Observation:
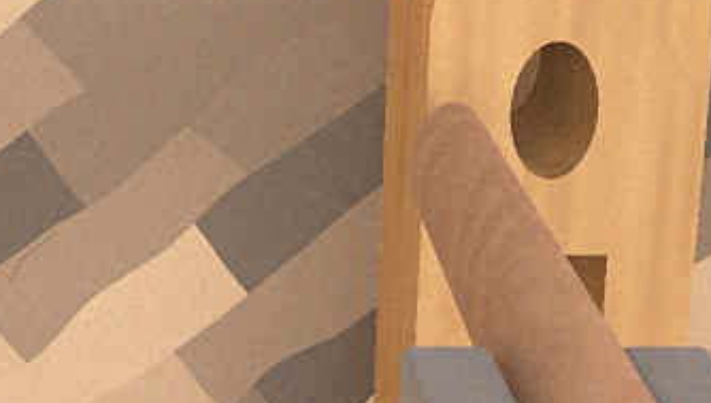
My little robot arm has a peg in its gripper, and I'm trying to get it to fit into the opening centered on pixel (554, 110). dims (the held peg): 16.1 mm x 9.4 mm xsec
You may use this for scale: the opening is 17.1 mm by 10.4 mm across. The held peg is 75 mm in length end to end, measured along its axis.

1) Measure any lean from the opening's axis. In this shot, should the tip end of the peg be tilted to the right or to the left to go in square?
It should be tilted to the left.
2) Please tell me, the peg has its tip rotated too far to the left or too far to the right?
Too far to the right.
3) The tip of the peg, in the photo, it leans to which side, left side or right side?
right
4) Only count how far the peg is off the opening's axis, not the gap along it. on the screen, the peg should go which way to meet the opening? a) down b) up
b
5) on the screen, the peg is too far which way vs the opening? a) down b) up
a
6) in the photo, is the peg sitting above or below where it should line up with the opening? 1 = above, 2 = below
2
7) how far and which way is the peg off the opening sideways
13 mm left
